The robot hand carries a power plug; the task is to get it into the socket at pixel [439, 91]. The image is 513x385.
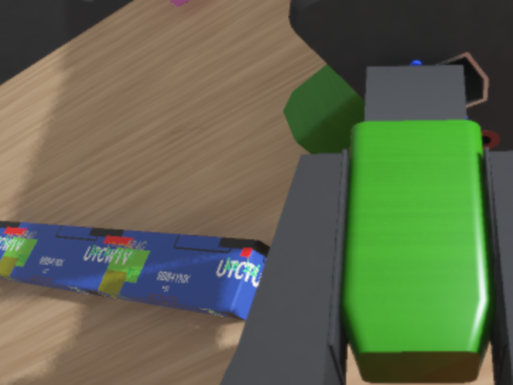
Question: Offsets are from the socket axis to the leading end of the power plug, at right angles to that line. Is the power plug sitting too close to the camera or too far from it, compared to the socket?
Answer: Too close
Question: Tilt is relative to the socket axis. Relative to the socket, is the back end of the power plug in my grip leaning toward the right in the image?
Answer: No
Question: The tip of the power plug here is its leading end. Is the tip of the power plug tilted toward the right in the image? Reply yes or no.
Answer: yes
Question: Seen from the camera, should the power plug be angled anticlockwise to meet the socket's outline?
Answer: Yes
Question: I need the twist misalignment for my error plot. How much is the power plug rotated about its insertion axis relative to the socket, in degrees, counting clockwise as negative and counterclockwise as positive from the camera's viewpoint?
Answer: -28.1°
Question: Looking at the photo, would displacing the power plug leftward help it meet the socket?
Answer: No
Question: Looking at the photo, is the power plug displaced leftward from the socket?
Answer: Yes
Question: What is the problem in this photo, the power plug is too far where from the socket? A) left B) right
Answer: A
